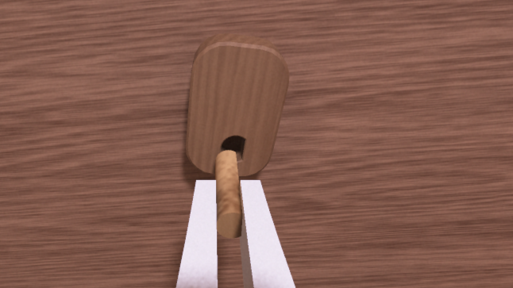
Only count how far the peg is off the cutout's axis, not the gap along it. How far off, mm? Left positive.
3.2 mm
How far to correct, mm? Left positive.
-3.2 mm
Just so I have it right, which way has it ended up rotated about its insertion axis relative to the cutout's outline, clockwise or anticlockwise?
Anticlockwise
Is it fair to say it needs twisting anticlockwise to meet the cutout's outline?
No
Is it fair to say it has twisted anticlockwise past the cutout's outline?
Yes
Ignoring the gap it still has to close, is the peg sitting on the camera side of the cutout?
No
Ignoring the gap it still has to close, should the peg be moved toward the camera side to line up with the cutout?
Yes
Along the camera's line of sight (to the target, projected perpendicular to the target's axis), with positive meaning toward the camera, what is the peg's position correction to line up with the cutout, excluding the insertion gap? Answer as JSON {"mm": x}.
{"mm": 4.0}
